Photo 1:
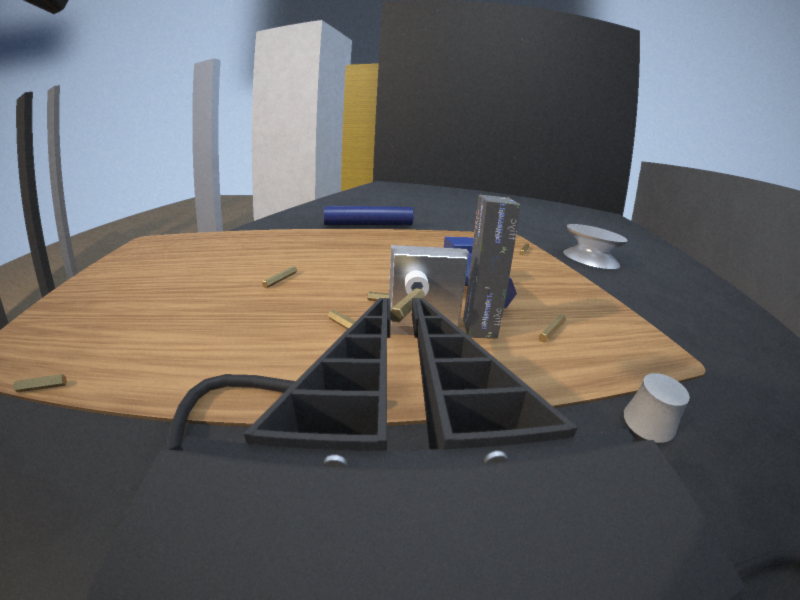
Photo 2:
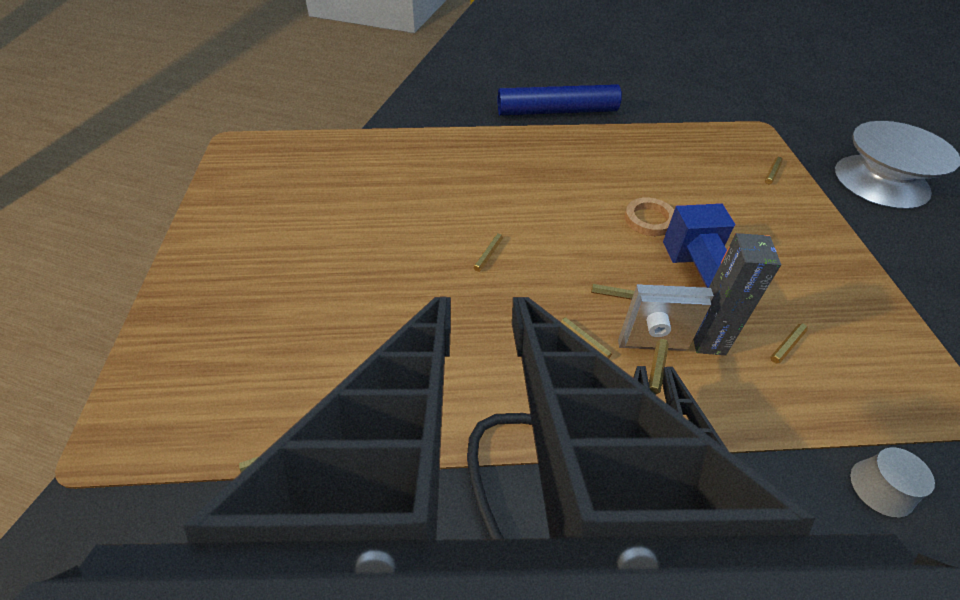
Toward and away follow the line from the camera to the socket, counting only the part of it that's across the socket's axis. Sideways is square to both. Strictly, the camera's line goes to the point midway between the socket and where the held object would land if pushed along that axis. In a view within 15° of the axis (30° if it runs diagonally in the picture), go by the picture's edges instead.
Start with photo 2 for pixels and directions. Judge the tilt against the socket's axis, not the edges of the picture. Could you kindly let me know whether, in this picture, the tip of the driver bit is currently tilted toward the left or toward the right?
The tip is tilted toward the right.
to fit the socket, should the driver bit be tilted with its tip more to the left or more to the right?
left
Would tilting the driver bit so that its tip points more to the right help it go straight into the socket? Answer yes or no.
no
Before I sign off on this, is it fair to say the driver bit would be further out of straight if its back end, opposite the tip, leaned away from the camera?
No
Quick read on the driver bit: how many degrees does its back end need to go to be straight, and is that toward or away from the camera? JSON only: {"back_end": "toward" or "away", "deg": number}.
{"back_end": "away", "deg": 15.9}
